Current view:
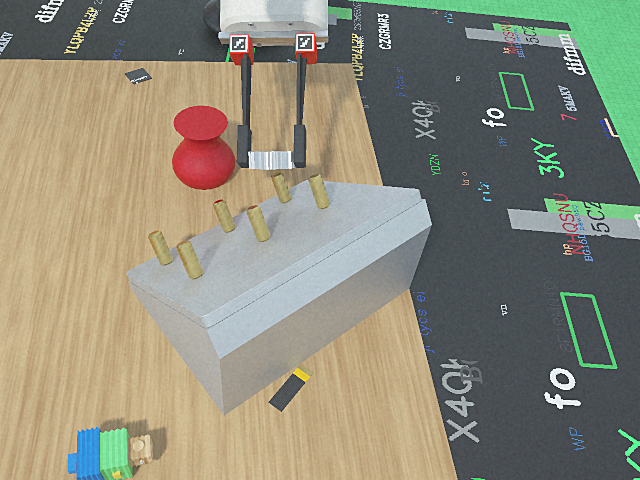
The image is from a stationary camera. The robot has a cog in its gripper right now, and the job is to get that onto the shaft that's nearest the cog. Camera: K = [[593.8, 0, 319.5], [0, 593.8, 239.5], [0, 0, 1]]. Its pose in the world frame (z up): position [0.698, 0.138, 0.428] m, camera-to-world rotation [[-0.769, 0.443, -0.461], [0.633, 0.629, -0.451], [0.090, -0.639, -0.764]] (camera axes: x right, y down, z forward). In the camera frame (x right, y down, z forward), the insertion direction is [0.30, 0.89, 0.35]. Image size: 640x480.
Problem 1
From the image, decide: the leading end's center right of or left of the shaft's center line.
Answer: Left
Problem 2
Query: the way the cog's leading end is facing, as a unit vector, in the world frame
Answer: [0.35, 0.54, -0.76]
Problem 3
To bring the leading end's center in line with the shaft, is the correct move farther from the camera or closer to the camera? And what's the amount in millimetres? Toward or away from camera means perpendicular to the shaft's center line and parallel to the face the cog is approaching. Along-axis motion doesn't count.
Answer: Unclear from this view: somewhere between 2 mm farther and 19 mm farther. A closer look or another angle would help.
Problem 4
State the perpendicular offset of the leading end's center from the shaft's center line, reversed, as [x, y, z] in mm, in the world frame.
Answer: [-7.3, -7.6, -5.6]
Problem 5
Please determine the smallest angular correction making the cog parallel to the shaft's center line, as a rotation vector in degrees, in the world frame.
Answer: [1, 16, 12]
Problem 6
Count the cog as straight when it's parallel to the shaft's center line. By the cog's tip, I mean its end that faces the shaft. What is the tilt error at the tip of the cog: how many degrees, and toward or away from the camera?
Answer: 9.2° toward the camera
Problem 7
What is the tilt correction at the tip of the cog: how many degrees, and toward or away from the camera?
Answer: 9.2° away from the camera
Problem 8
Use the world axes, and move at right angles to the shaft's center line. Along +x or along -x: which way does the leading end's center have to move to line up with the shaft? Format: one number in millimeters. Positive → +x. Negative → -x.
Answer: -7
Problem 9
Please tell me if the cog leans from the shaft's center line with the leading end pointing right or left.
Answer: Left
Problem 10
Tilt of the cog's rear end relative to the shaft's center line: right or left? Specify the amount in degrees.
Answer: Right, 18.4°
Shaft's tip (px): (276, 173)
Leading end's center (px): (271, 168)
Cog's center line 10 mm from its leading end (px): (271, 156)
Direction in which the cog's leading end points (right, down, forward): [0.01, 0.98, 0.18]
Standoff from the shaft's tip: 8 mm
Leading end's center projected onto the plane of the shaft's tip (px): (275, 176)
